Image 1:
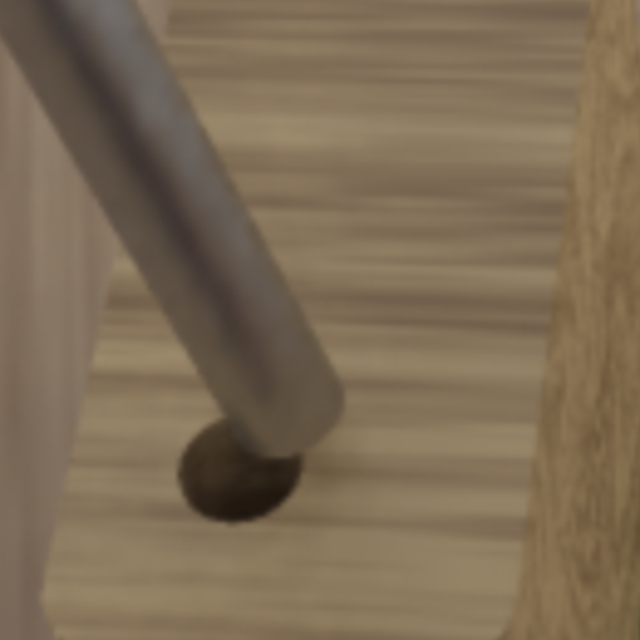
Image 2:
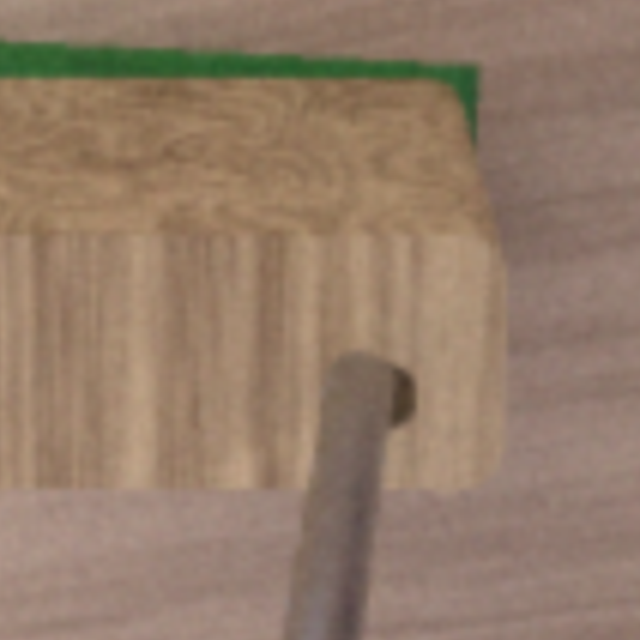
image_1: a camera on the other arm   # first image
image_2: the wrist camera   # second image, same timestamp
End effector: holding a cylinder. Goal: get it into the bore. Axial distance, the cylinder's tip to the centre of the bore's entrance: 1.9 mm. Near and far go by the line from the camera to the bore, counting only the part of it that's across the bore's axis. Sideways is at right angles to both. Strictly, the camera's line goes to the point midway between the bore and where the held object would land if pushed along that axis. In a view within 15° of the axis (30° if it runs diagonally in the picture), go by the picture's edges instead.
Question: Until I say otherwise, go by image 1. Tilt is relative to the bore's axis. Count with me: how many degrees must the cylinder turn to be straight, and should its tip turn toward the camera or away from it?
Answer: 11 degrees, away from the camera.

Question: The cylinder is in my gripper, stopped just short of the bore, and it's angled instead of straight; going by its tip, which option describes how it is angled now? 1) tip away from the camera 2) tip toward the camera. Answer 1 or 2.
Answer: 2

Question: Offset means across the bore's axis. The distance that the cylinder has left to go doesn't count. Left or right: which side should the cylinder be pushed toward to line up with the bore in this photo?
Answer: left
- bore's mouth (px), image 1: (240, 467)
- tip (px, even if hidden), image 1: (294, 420)
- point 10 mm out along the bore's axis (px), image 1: (203, 372)
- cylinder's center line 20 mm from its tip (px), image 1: (157, 177)
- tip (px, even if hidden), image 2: (361, 375)
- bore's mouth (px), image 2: (381, 397)
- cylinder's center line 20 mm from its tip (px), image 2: (341, 509)
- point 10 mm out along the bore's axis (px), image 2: (386, 443)
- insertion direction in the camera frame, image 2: [0.00, -0.24, 0.97]
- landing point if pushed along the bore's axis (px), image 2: (360, 366)
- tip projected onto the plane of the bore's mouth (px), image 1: (300, 437)

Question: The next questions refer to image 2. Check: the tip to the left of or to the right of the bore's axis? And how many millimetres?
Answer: 2 mm left

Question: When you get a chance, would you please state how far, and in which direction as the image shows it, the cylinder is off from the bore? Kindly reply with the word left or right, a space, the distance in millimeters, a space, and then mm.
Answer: left 2 mm
